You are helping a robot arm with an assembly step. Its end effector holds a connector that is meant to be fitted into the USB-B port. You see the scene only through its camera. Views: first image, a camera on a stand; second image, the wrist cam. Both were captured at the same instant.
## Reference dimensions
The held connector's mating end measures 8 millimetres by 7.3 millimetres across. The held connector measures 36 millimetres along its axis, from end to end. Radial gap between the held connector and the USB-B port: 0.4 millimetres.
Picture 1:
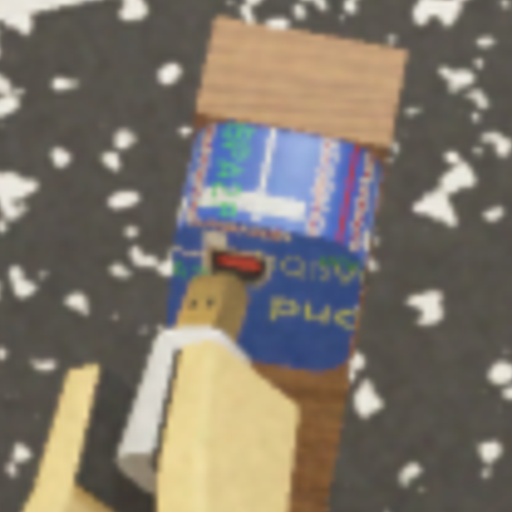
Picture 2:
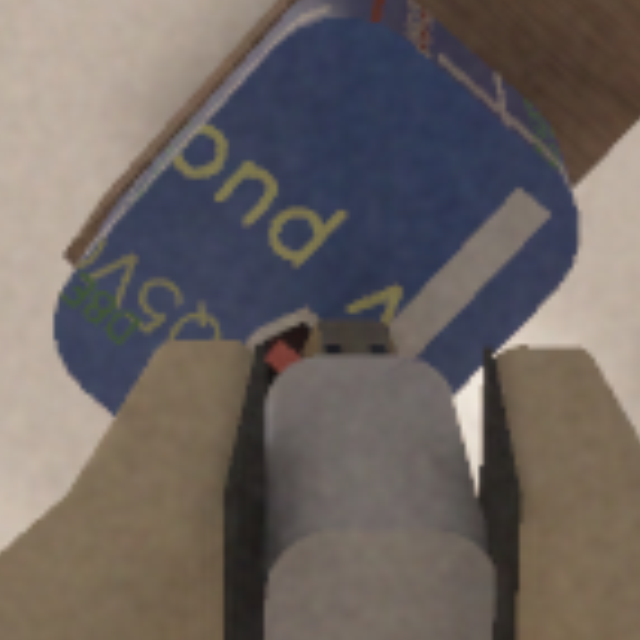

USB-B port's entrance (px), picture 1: (237, 267)
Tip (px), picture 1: (224, 286)
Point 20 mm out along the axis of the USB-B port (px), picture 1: (216, 371)
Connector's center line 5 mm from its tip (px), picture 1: (215, 312)
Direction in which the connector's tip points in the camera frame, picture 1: [0.28, -0.79, 0.55]
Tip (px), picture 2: (349, 360)
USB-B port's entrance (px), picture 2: (300, 377)
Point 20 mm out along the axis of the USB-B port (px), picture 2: (276, 498)
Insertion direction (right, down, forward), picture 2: [0.03, -0.18, 0.98]
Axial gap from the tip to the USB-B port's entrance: 1.3 mm
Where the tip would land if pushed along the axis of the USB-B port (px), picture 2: (350, 354)
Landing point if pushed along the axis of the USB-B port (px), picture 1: (225, 279)
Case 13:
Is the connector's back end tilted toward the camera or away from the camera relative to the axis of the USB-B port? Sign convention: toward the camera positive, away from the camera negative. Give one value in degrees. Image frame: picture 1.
-3
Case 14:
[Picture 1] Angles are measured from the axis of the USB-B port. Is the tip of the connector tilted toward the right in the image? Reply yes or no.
yes
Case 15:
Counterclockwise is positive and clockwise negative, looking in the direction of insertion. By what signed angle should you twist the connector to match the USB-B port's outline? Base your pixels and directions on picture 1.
-38°
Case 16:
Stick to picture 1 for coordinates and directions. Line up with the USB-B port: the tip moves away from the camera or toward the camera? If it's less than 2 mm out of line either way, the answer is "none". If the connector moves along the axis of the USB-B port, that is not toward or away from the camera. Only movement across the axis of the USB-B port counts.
Toward
